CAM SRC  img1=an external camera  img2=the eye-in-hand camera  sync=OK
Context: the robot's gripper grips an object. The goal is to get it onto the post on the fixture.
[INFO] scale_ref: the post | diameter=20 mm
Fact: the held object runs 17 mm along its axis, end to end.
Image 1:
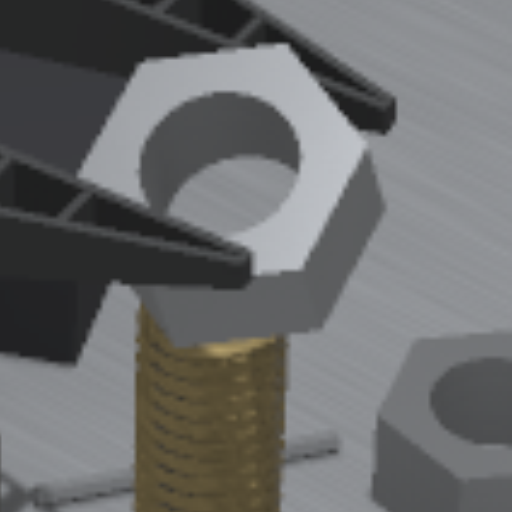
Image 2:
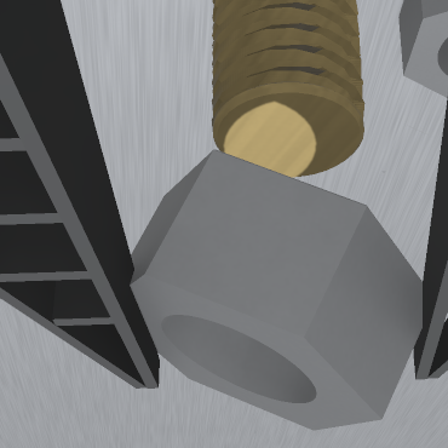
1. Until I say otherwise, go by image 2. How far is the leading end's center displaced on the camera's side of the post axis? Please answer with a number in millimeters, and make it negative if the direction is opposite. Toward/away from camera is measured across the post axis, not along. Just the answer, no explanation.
-3.4
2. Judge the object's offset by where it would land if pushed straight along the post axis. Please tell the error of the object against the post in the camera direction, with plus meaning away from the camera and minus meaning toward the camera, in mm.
+3.4 mm
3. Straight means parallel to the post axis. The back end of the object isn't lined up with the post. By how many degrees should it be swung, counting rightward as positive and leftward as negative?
+25.8°
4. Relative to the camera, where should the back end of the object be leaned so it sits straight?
Toward the camera
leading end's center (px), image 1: [242, 227]
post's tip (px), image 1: [213, 303]
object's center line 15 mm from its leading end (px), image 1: [222, 171]
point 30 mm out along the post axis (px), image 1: [219, 117]
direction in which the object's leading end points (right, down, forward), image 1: [0.18, 0.53, 0.83]
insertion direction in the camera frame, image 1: [-0.02, 0.83, 0.56]
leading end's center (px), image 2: [296, 244]
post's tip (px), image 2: [288, 137]
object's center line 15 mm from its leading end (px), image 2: [245, 346]
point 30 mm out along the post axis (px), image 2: [294, 356]
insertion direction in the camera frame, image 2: [-0.03, -0.92, 0.38]
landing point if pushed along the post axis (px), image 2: [294, 153]
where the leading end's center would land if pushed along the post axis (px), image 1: [239, 309]
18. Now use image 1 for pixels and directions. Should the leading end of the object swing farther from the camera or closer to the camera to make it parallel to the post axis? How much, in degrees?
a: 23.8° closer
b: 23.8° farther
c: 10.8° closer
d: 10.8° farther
a
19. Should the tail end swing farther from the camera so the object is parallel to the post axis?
yes
